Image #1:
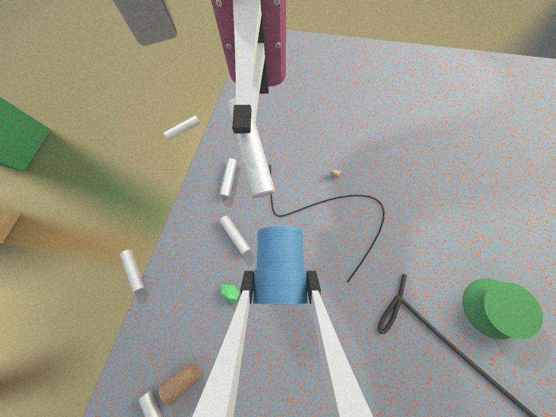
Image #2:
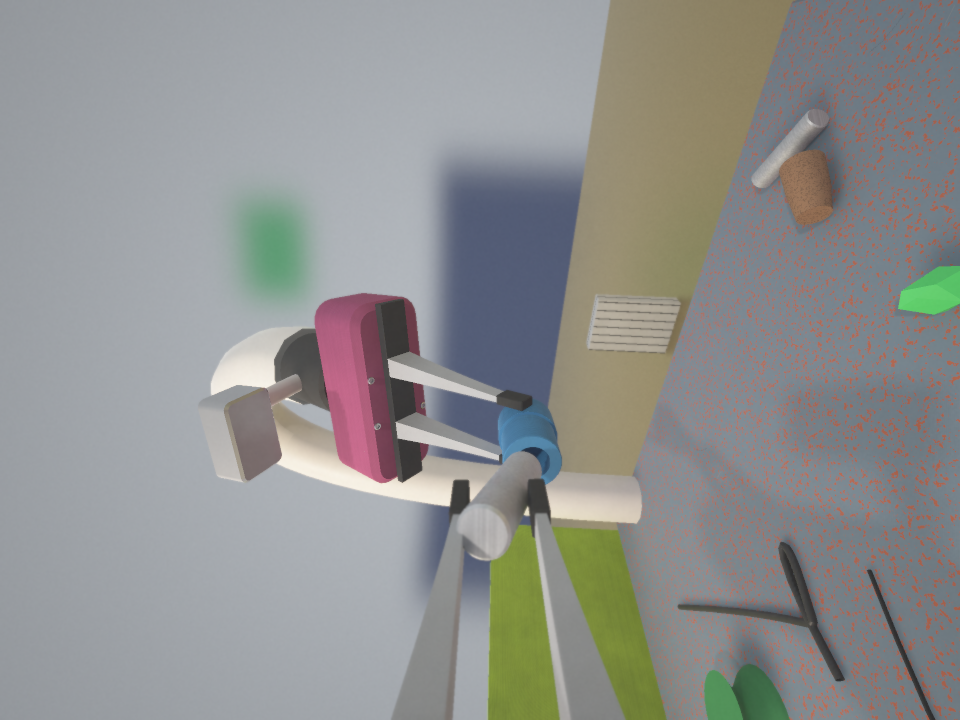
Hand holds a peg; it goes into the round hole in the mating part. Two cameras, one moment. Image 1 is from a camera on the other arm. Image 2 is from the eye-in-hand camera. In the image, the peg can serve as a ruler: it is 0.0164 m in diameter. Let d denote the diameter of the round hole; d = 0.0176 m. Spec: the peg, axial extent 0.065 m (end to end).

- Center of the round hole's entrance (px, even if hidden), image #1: (280, 231)
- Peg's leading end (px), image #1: (263, 195)
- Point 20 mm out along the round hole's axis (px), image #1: (280, 202)
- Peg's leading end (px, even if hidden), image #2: (523, 469)
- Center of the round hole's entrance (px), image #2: (532, 462)
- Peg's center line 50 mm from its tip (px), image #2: (495, 513)
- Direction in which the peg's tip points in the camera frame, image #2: [0.28, -0.03, 0.96]
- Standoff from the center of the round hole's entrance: 23.0 mm
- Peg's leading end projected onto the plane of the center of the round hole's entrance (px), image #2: (519, 443)
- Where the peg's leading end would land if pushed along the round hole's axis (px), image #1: (262, 229)

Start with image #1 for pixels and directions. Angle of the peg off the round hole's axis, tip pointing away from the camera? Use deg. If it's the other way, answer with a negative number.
+14

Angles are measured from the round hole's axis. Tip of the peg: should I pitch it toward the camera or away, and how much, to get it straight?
Toward, 14°

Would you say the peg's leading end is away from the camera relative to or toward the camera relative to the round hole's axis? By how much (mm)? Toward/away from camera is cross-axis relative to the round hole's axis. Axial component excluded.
Toward, 5.8 mm

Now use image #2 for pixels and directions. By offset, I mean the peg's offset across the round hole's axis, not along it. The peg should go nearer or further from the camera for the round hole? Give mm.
Further, 11.6 mm.
